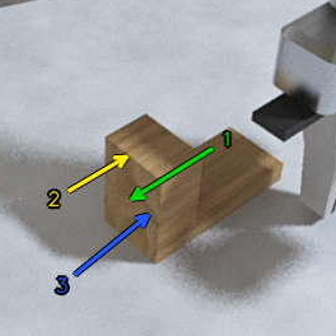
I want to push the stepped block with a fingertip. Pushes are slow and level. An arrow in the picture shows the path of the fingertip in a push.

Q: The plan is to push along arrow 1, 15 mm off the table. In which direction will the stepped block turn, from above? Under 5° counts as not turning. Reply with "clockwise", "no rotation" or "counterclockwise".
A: counterclockwise
